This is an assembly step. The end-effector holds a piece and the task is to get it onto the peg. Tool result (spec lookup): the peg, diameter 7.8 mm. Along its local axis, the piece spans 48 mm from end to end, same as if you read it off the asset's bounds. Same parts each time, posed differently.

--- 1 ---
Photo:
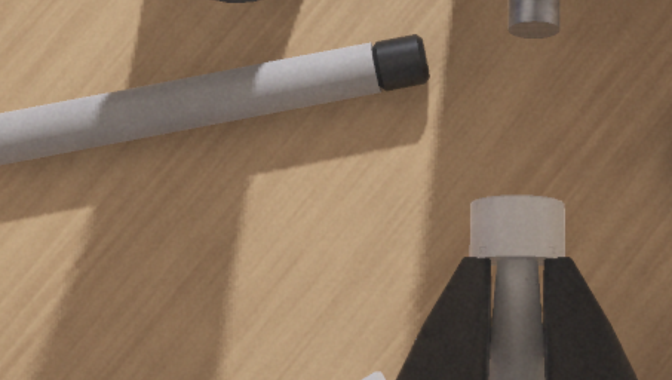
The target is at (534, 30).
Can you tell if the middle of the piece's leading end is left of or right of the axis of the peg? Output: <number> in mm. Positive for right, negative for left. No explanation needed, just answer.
-2.4
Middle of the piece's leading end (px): (517, 202)

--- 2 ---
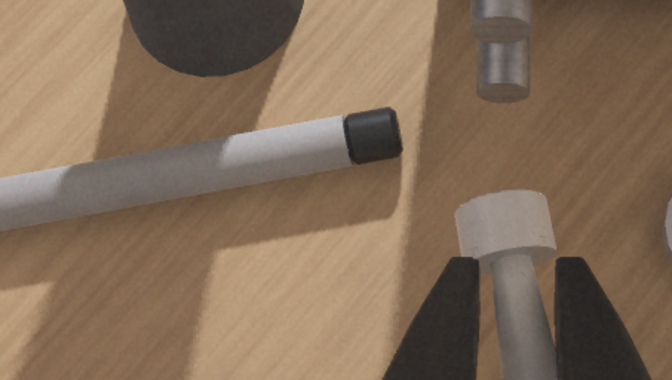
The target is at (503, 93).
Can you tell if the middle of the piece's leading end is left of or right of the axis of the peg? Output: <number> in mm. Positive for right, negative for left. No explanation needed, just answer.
-0.3
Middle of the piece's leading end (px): (500, 205)

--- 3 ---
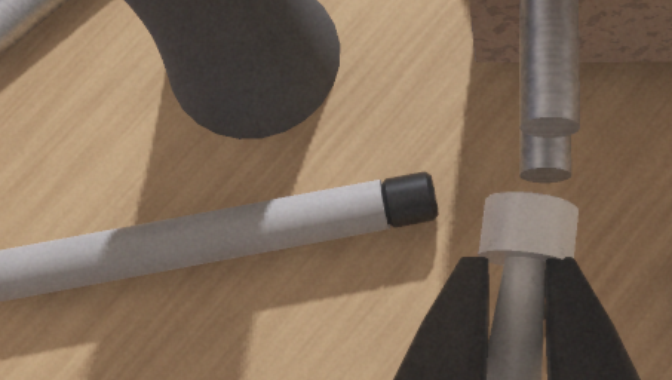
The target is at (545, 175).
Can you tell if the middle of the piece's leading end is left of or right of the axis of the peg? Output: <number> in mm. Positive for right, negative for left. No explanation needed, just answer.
-2.1
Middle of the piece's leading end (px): (532, 204)

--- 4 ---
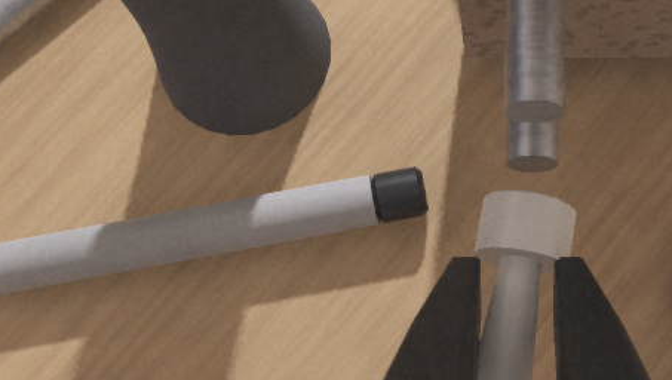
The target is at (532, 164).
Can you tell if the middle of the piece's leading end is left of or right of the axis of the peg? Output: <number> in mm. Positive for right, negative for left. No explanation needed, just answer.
-0.4
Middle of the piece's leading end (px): (530, 205)

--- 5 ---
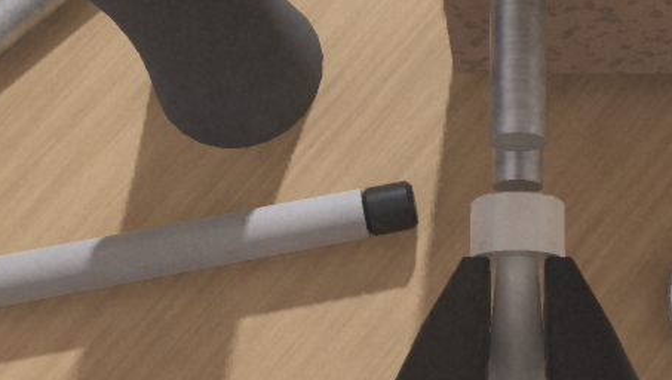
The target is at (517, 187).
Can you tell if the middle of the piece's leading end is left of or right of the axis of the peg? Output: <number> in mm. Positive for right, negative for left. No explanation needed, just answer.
0.0
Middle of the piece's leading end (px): (517, 203)

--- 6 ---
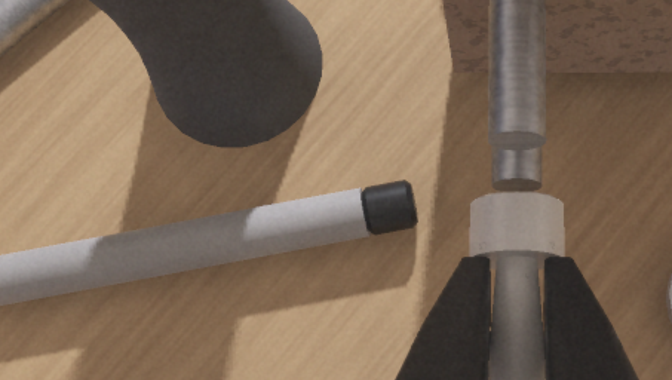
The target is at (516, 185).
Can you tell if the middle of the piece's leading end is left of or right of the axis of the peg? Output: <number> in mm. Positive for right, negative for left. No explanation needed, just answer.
0.0
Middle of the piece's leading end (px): (516, 203)

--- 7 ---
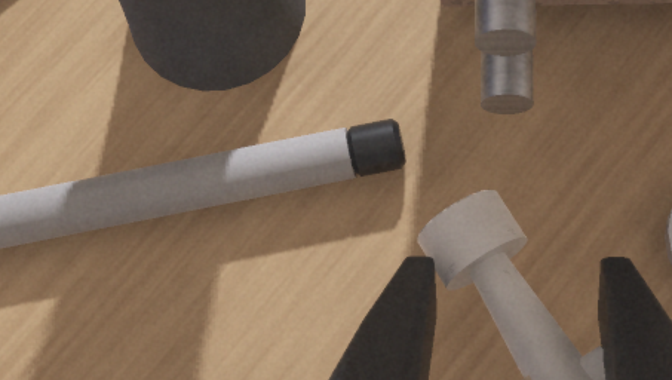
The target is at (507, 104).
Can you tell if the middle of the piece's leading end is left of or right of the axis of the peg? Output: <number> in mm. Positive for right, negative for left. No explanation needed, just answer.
-7.5
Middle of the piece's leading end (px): (456, 215)

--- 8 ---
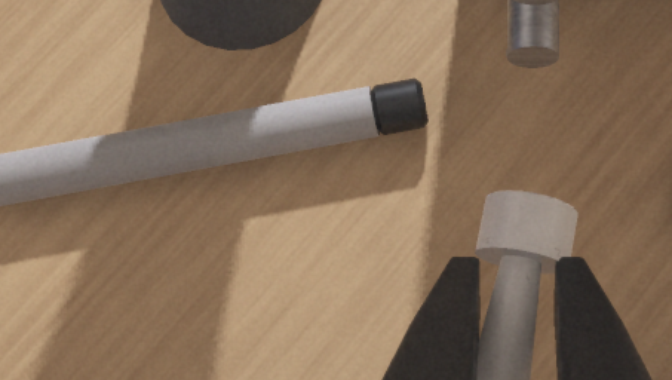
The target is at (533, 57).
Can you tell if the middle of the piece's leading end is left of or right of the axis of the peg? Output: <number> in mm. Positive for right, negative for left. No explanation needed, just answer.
-0.2
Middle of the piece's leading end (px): (531, 205)
